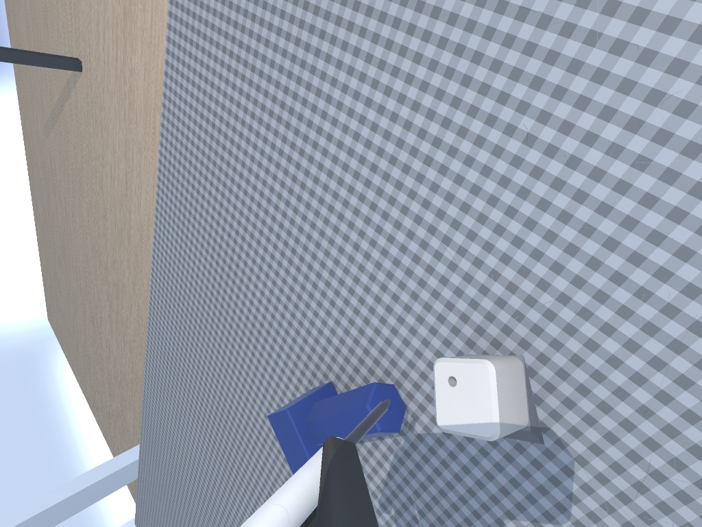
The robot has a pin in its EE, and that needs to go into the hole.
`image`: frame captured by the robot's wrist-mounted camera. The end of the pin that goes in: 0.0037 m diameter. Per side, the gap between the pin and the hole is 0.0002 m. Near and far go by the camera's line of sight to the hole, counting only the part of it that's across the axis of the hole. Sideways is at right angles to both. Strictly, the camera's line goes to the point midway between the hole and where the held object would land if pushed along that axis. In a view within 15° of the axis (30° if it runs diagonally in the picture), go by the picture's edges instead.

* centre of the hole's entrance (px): (451, 381)
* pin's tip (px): (389, 399)
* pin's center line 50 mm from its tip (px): (313, 481)
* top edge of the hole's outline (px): (450, 376)
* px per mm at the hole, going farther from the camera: 2.1
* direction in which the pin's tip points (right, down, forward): [0.50, -0.13, 0.86]
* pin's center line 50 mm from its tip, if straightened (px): (279, 420)
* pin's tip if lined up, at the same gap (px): (409, 388)
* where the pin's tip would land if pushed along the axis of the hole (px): (433, 391)
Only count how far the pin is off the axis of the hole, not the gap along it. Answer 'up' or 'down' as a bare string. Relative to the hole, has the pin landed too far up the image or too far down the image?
down
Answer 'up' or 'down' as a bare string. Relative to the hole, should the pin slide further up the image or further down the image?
up
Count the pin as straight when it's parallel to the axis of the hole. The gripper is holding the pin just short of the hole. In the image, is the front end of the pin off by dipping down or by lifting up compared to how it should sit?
up
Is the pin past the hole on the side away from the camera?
Yes
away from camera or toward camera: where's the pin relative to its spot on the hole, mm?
away from camera, 10.3 mm
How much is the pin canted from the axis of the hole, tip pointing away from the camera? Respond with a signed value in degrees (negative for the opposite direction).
9.8
